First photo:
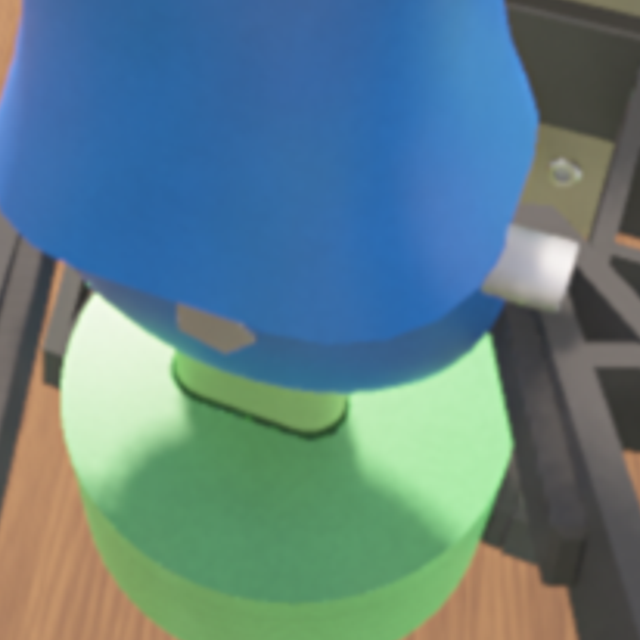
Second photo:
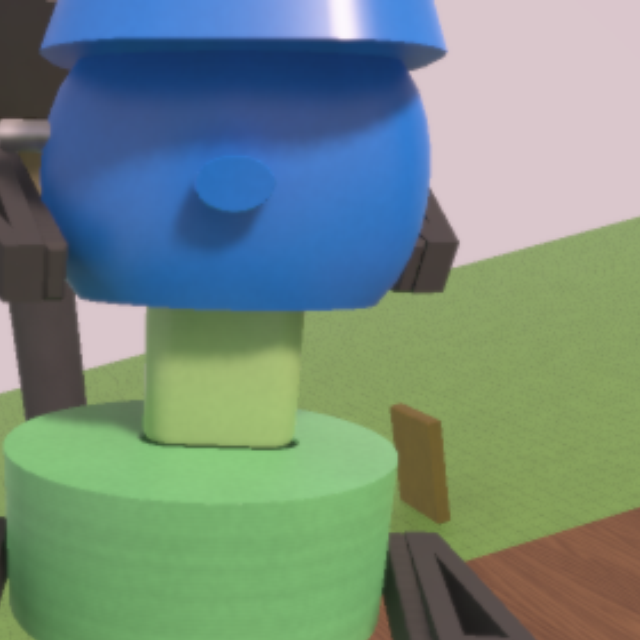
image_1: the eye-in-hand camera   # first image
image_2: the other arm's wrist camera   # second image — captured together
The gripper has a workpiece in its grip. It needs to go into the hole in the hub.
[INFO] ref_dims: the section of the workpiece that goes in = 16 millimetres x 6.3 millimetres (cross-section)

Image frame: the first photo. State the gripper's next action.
It's lined up and straight, so slide it straight in.
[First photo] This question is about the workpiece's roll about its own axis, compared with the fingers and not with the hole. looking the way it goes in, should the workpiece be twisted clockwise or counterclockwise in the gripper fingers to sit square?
counterclockwise
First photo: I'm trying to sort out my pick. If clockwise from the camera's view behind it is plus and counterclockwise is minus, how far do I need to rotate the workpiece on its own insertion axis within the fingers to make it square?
-21°
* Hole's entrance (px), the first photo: (259, 385)
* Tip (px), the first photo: (259, 384)
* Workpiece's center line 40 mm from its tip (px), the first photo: (259, 82)
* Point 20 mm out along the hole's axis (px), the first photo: (259, 259)
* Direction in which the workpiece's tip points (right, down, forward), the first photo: [0.07, 0.59, 0.80]
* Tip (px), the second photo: (218, 437)
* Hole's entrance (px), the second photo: (217, 439)
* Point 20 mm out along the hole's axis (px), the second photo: (227, 241)
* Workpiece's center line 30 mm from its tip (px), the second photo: (234, 127)
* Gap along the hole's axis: 0.02 cm
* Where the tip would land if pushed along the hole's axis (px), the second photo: (217, 439)
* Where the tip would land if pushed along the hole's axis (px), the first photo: (259, 384)
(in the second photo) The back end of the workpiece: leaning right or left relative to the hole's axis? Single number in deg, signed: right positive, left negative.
0
